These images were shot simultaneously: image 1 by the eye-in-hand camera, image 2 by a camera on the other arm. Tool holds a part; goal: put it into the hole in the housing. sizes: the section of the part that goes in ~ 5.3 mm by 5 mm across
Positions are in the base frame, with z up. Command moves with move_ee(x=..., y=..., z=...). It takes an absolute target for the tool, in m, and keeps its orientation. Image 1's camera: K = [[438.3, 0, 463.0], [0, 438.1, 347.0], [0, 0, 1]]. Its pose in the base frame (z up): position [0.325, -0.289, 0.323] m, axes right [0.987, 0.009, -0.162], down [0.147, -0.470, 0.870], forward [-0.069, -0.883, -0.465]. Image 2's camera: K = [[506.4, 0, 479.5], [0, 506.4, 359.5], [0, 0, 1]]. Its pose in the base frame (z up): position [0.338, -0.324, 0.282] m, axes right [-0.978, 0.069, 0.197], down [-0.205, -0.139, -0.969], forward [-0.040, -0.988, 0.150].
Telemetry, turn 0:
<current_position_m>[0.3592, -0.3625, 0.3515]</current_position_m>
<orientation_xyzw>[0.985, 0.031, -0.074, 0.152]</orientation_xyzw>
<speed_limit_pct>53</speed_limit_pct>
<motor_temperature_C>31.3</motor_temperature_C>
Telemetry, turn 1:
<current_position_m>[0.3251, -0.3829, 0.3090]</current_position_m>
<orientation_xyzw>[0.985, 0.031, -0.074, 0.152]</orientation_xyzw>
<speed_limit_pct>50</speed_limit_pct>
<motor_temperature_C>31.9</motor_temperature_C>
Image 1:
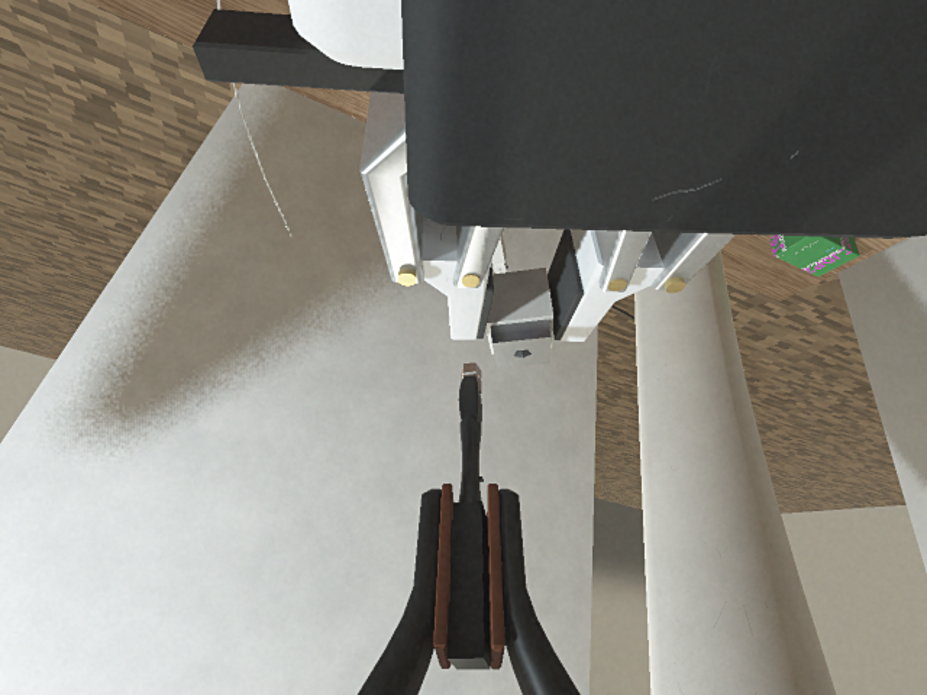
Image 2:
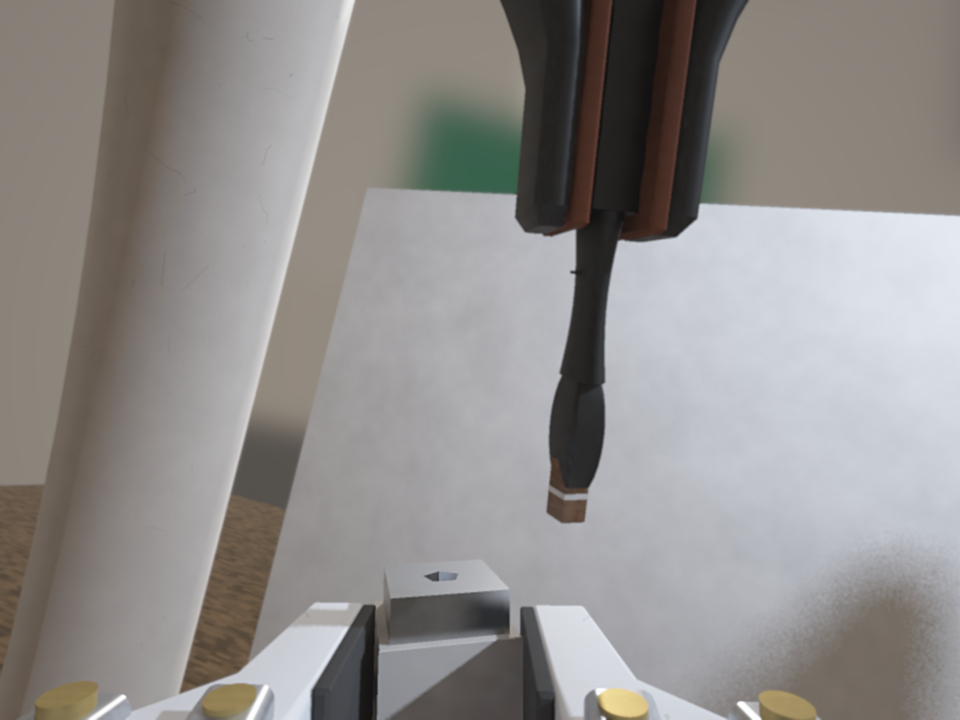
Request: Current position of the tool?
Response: [0.3251, -0.3829, 0.3090]
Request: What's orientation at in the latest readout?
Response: [0.985, 0.031, -0.074, 0.152]
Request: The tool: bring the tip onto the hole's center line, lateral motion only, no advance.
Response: move_ee(x=0.3415, y=-0.3978, z=0.3058)
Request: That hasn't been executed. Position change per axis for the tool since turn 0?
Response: [-0.0341, -0.0204, -0.0425]
